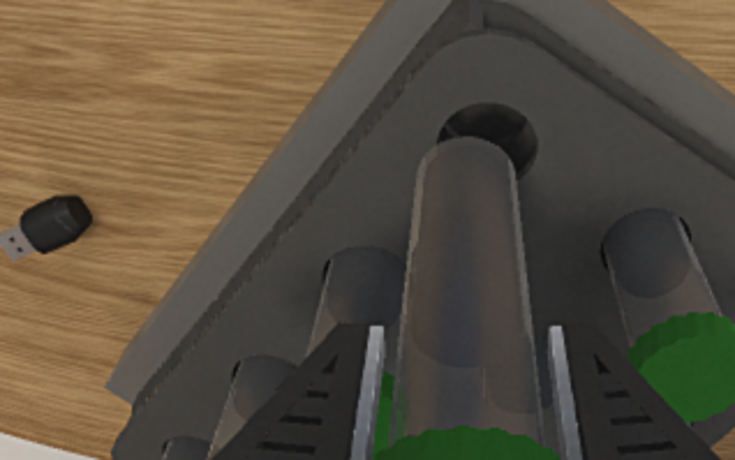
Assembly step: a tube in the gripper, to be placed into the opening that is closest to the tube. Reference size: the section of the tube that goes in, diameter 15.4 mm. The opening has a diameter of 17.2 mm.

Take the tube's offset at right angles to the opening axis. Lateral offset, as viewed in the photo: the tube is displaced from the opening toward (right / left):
Left
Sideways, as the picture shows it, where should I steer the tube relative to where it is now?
Further right
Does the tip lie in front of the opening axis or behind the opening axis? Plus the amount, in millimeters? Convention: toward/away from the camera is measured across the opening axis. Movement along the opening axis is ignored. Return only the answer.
in front, 0.9 mm
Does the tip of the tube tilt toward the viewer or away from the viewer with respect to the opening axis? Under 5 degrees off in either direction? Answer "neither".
neither
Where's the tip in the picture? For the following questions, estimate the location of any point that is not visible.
[466, 176]
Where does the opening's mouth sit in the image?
[487, 147]
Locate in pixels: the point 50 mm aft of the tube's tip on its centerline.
[466, 407]
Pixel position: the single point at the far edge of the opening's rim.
[488, 190]
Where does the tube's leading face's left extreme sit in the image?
[422, 177]
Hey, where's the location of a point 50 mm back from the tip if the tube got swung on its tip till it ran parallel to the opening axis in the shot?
[466, 403]
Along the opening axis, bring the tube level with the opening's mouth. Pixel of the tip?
[466, 143]
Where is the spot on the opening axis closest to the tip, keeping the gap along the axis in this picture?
[488, 180]
